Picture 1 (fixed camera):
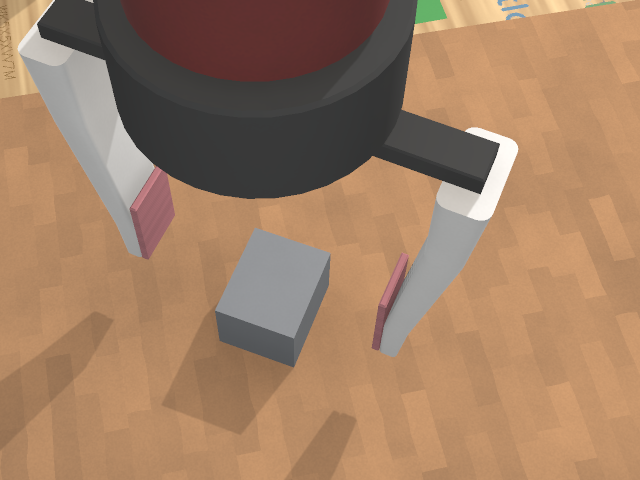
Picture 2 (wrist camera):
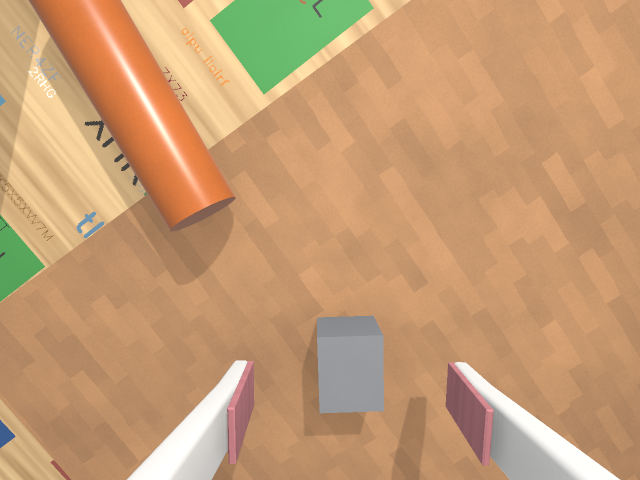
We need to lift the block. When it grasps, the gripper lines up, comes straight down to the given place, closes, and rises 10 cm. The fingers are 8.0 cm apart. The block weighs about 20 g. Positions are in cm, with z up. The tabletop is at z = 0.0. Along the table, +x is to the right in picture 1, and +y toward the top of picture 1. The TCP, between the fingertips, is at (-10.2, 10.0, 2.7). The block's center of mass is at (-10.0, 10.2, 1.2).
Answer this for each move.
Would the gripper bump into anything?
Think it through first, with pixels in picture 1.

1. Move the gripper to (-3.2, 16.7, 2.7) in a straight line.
Path of the gripper's tip: (269, 279) to (464, 121)
Height above the table: 2.7 cm to 2.7 cm
Nothing is in the way.
Answer: No.
